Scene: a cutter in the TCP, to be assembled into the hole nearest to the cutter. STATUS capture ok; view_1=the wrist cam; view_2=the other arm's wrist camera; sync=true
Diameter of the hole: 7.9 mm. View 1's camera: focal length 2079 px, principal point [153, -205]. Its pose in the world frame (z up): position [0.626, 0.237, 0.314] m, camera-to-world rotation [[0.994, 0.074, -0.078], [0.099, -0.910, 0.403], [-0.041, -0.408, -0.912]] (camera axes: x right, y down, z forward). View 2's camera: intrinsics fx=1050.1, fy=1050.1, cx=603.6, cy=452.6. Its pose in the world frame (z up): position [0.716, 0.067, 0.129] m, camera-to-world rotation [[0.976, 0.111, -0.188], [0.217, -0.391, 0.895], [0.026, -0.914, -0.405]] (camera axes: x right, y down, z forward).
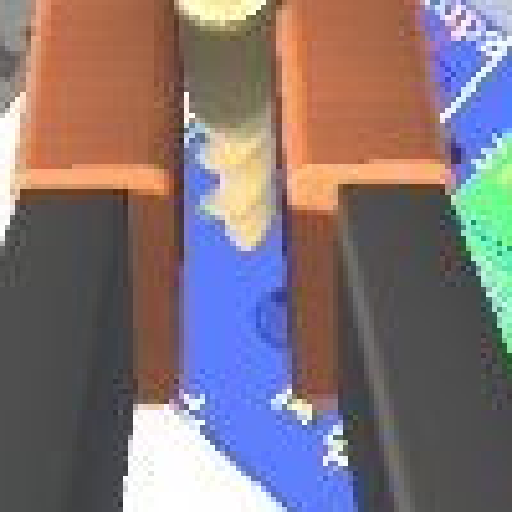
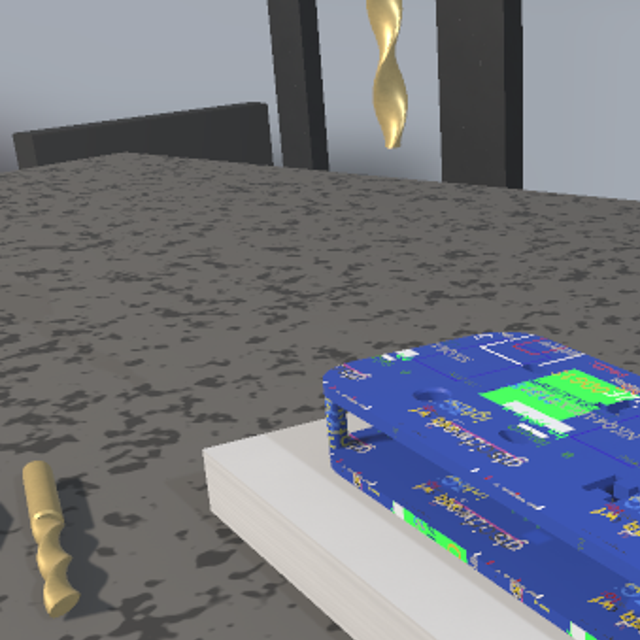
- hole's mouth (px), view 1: [289, 314]
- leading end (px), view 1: [239, 217]
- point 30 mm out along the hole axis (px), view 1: [294, 268]
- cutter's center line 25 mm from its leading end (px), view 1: [235, 156]
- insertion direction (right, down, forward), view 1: [0.04, 0.41, 0.91]
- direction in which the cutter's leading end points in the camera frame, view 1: [0.05, 0.41, 0.91]
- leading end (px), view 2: [393, 146]
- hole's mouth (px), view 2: [432, 394]
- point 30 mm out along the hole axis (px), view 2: [427, 269]
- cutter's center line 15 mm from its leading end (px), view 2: [388, 72]
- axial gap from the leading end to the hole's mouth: 0.0566 m
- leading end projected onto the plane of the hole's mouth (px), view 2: [406, 392]
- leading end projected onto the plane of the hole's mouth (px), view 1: [240, 314]
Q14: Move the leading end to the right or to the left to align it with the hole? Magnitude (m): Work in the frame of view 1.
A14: 0.0063 m right
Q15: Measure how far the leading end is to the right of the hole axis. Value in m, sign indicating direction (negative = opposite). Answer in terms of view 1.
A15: -0.0063
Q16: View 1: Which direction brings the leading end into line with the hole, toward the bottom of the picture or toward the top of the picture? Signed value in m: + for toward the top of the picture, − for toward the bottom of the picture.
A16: 0.0000
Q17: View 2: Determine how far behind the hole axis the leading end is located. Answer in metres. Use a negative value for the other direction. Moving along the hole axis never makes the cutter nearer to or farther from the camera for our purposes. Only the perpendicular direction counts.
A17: 0.0019
